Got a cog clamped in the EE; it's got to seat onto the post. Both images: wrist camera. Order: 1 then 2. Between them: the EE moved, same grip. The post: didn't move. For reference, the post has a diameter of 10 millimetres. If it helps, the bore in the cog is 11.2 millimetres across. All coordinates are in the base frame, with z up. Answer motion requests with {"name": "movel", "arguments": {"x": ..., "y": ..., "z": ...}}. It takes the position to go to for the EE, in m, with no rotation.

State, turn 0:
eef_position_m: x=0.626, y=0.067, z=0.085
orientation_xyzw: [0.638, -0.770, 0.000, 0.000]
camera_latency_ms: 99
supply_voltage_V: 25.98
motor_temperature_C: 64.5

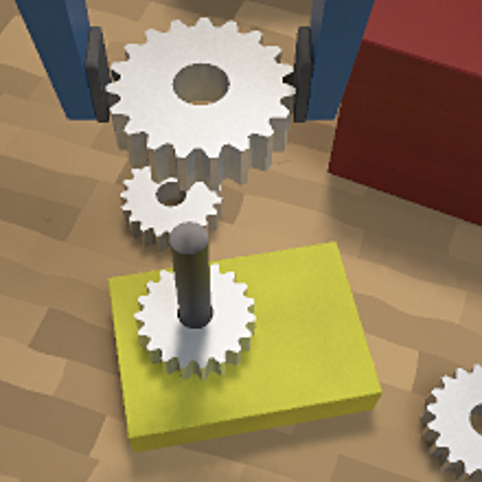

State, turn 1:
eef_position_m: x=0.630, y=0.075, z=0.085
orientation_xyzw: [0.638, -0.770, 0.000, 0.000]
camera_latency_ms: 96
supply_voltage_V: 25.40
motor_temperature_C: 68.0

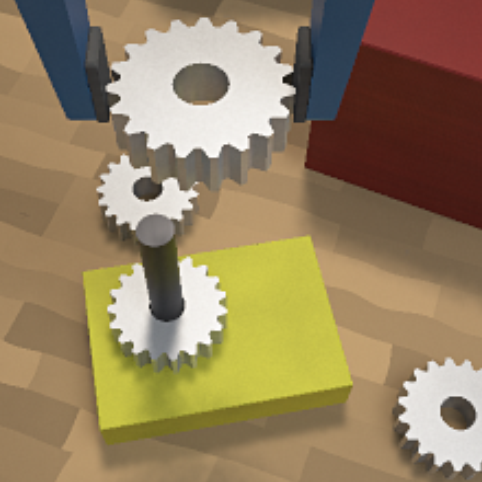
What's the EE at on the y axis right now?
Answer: 0.075 m
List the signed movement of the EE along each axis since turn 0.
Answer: x=0.004, y=0.008, z=0.000
